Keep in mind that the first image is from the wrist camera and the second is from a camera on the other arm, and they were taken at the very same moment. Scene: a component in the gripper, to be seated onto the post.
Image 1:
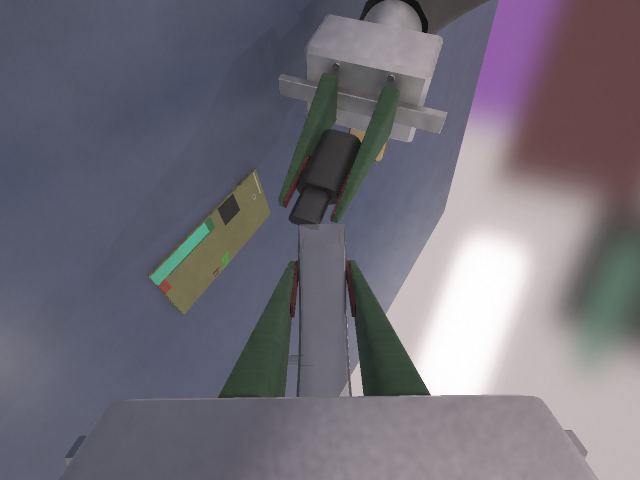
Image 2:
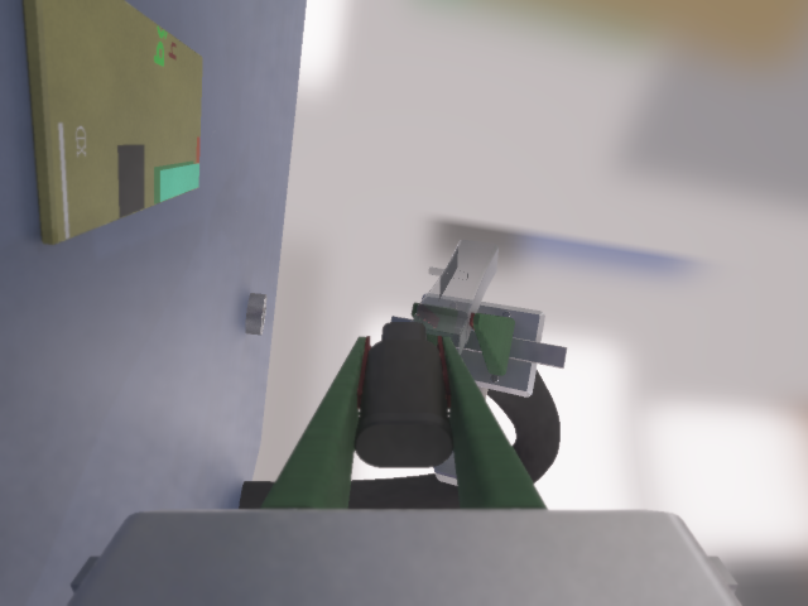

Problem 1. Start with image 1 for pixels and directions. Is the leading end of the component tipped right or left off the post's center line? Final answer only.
left
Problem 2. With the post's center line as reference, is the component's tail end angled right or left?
right
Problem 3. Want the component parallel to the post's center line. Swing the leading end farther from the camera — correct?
yes
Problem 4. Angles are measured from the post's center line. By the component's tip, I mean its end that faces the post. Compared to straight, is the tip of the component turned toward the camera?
Yes
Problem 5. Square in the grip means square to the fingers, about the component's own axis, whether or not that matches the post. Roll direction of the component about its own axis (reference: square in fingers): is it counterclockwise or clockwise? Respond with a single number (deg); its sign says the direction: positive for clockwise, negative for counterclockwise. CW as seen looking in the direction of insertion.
0.0
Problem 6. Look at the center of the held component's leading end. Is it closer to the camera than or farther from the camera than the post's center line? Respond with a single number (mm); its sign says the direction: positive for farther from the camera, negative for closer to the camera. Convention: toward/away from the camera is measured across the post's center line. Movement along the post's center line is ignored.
-10.7
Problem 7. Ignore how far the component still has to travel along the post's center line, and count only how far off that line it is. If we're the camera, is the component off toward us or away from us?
toward us
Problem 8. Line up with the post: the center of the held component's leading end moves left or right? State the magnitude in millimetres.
left, 9.5 mm
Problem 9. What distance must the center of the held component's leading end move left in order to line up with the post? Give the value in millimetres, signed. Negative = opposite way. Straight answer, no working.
+9.5
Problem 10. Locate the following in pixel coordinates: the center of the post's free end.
[303, 223]
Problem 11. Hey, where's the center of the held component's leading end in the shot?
[321, 229]
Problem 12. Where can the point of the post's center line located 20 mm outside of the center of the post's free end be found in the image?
[288, 255]
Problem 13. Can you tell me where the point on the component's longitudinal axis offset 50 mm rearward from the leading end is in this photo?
[323, 336]
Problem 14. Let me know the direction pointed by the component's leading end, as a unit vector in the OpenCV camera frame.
[-0.01, -0.92, 0.40]
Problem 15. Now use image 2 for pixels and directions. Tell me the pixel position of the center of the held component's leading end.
[433, 342]
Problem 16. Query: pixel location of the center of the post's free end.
[404, 330]
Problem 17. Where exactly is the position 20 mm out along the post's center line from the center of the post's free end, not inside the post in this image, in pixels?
[404, 309]
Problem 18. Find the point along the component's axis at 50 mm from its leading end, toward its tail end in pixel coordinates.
[463, 284]
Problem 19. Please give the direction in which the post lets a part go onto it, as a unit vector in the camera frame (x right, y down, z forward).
[0.00, 0.40, -0.92]
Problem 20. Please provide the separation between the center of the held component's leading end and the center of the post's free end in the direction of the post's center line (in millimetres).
5.4 mm
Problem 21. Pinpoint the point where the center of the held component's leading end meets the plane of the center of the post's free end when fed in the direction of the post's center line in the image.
[434, 349]
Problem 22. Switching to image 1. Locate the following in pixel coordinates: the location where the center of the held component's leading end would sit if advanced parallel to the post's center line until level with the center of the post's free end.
[325, 220]
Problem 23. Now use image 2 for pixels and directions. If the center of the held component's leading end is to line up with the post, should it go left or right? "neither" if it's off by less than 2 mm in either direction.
left
